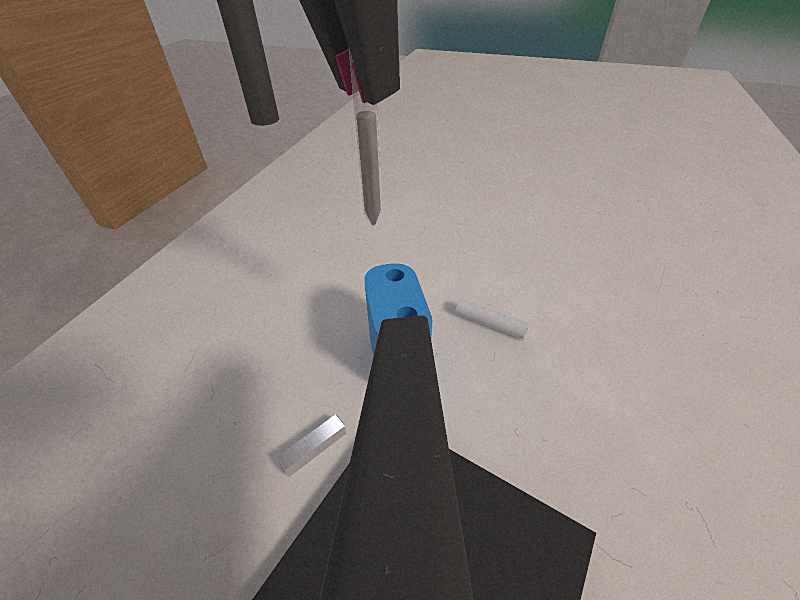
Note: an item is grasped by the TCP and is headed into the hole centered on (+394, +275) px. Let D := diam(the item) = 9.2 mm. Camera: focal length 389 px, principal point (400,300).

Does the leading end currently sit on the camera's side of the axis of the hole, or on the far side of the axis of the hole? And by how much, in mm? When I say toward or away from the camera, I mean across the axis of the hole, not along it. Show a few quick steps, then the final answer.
Leading end at (373,225), hole at (394,275)
Gap along the axis ≈ 39.1 mm
Pushed straight in, it lands at (377,283)
Its miss has a component of 7.7 px towards the camera
Scale that way ≈ 1.16 px/mm
Offset = 7.7 / 1.16 = 6.6 mm
So: Camera's side, 6.6 mm
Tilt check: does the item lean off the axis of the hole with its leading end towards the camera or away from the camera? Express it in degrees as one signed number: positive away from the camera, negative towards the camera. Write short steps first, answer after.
Leading end at (373,225)
50 mm back along its center line: (366,122)
If it were straight, that would be at (366,120)
The difference has a component of 1.2 px towards the camera
At about 0.93 px/mm, that's 1.2 / 0.93 = 1.3 mm
Its upper end leans asin(1.3 / 50) = 1° that way, so its leading end points away from the camera
So: 1
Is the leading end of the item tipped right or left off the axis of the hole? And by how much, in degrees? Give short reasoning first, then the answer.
Leading end at (373,225)
50 mm back along its center line: (366,122)
If it were straight, that would be at (366,120)
The difference has a component of 0.4 px right
At about 2.48 px/mm, that's 0.4 / 2.48 = 0.2 mm
Its upper end leans asin(0.2 / 50) = 0° that way
So: 0 degrees
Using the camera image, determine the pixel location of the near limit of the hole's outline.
(395,281)
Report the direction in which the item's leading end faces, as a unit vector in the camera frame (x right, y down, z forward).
[0.01, 0.69, 0.72]
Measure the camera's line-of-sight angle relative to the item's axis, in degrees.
55 degrees
